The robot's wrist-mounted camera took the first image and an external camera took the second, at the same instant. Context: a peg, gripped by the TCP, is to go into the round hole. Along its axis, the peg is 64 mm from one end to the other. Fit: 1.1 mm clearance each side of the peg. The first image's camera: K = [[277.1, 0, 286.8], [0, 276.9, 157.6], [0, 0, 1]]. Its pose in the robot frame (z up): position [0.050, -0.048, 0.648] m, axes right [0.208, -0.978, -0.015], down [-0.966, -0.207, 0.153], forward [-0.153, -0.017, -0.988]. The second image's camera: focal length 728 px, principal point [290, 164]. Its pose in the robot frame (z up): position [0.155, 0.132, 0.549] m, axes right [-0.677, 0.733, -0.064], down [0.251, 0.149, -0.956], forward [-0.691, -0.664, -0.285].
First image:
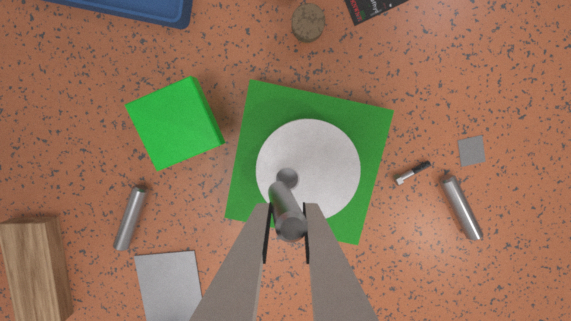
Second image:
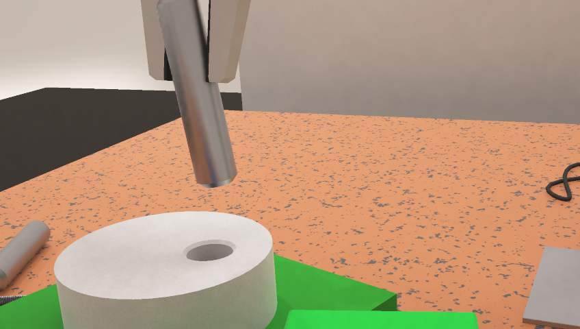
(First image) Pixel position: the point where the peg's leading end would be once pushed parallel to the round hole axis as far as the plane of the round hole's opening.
[280, 182]
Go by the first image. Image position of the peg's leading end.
[278, 191]
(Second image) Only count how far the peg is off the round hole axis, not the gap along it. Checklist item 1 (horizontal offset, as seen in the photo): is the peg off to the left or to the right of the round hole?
Right
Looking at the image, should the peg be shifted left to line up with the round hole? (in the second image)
Yes
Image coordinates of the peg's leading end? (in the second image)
[218, 183]
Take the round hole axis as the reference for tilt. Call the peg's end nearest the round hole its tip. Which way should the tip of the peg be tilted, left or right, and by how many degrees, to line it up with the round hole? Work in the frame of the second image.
Left, 7 degrees
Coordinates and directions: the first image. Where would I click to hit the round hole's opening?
[286, 179]
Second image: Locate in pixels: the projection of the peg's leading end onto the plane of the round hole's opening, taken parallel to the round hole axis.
[224, 249]
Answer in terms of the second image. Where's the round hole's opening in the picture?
[209, 249]
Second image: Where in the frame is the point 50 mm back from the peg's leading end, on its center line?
[185, 37]
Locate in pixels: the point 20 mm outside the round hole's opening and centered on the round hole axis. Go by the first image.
[286, 186]
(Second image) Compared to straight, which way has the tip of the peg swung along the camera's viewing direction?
Toward the camera
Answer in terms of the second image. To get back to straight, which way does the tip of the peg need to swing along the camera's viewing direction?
Away from the camera
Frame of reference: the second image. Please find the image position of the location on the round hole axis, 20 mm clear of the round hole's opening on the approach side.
[203, 196]
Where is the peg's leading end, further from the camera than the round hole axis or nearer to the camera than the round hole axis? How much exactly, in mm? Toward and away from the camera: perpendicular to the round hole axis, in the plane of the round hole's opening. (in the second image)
nearer, 1.3 mm
